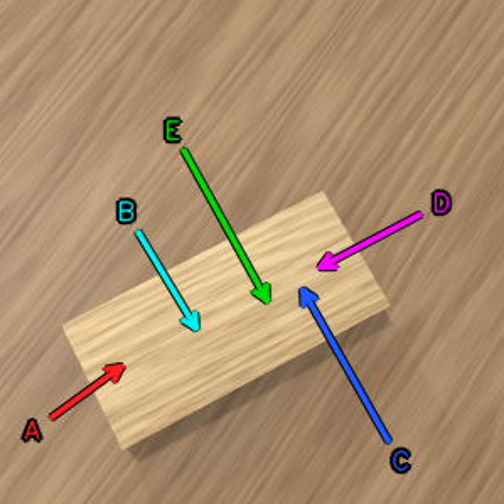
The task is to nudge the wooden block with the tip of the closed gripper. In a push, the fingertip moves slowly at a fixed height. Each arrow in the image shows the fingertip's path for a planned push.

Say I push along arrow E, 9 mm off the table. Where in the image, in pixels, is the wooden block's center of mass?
(222, 318)

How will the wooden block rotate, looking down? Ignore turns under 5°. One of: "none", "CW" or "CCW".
CW
